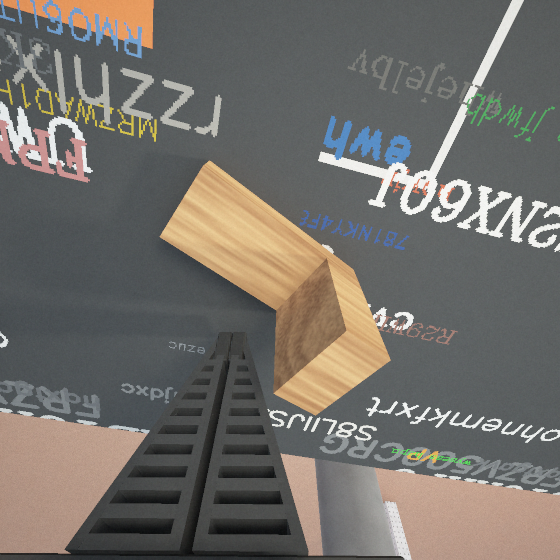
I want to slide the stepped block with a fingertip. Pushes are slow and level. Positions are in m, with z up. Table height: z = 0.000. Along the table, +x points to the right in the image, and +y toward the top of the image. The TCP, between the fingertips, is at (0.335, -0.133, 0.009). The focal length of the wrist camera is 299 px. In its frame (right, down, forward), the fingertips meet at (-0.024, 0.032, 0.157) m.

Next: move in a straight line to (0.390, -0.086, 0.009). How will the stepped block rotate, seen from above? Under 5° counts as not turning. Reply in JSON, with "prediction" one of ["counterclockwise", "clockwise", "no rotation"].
{"prediction": "counterclockwise"}

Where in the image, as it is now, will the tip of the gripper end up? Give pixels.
(349, 262)

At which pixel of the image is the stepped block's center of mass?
(290, 289)
